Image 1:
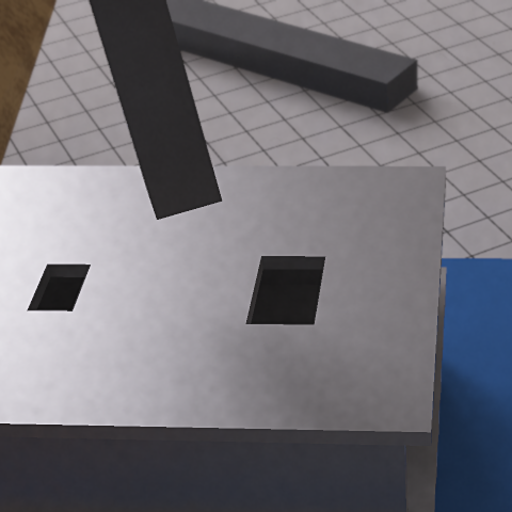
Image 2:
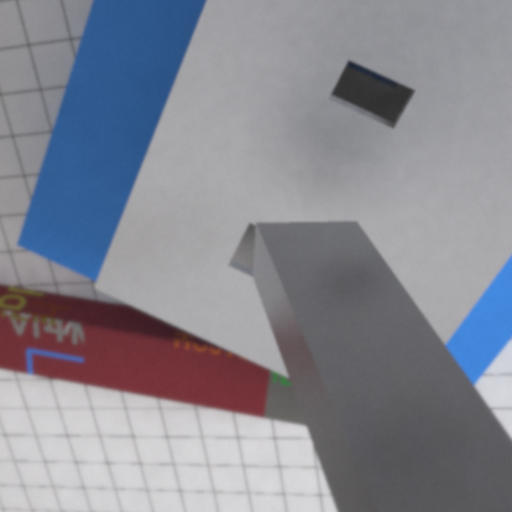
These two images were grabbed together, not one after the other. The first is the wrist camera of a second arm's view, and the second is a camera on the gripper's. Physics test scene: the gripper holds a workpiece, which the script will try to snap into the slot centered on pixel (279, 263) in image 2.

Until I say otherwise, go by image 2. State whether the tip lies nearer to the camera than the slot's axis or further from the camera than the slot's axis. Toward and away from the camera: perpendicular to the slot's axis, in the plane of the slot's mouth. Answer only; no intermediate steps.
nearer
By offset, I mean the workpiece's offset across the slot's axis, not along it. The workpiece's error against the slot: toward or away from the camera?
Toward
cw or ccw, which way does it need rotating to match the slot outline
cw
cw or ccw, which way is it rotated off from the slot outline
ccw
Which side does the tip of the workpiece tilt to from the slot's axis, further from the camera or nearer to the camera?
further
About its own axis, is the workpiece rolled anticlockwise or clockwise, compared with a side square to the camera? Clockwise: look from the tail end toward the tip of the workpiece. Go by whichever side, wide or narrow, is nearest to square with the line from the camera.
clockwise
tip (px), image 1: [183, 196]
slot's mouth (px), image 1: [286, 289]
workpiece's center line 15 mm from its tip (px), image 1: [150, 84]
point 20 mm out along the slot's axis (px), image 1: [272, 165]
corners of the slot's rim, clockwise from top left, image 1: [261, 255], [325, 256], [314, 324], [245, 324]
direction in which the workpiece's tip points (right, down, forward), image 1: [0.22, 0.87, 0.45]
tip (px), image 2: [304, 249]
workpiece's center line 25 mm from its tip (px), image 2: [348, 334]
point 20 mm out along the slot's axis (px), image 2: [263, 328]
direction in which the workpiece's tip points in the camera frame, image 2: [-0.07, -0.44, 0.90]
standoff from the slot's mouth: 15.2 mm
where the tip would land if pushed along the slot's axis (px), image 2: [313, 204]
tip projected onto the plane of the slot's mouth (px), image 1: [199, 287]
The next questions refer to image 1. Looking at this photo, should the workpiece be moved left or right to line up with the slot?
It should be moved right.
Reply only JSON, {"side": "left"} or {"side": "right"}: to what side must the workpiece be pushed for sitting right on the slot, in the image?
{"side": "right"}
